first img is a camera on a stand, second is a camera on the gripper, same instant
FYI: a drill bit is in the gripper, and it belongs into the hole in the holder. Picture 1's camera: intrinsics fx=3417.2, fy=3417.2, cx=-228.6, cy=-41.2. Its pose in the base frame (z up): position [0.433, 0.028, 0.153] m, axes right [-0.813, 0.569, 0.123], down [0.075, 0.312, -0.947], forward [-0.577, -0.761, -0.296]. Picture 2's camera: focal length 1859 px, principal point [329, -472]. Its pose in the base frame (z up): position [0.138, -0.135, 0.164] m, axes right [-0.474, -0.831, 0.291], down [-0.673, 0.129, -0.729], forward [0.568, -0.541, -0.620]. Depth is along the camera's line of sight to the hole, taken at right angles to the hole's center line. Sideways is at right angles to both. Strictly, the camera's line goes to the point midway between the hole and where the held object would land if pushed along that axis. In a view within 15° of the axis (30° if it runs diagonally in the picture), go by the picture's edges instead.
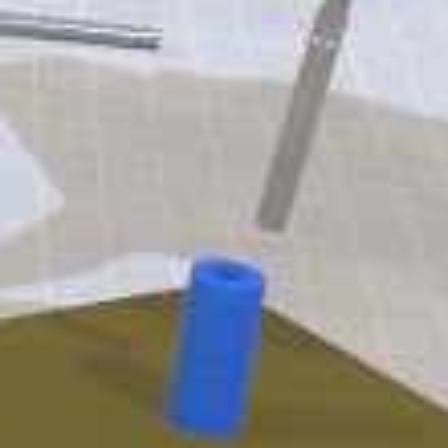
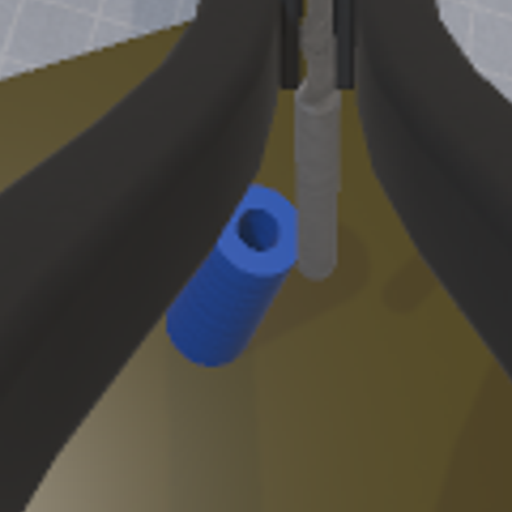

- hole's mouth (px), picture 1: [228, 274]
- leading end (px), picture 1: [269, 224]
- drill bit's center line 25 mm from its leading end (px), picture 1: [326, 33]
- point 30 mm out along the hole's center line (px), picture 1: [276, 4]
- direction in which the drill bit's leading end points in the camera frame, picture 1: [-0.15, 0.82, 0.55]
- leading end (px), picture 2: [316, 262]
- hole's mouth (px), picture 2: [258, 229]
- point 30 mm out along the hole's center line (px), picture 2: [366, 30]
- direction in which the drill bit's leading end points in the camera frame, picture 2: [-0.01, 0.76, 0.65]
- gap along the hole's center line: 4.4 mm
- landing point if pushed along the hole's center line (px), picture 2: [300, 288]
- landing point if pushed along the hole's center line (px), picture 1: [263, 263]
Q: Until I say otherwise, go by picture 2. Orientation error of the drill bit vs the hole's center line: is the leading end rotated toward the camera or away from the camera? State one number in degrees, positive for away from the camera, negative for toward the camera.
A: 8
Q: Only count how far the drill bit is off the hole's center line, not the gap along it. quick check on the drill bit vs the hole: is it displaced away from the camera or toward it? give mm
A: toward the camera, 2.4 mm
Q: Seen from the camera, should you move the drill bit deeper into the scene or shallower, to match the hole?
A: Deeper
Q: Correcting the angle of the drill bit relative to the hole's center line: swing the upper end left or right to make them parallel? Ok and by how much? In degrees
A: right, 14°
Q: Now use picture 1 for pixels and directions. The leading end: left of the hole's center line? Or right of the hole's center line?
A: right
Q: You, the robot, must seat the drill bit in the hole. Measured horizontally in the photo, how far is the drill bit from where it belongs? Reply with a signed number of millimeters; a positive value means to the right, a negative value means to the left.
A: +3.3 mm
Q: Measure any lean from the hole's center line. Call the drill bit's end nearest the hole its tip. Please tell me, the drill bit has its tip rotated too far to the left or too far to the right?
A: Too far to the left.
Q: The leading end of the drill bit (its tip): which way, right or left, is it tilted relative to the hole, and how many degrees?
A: Left, 5°
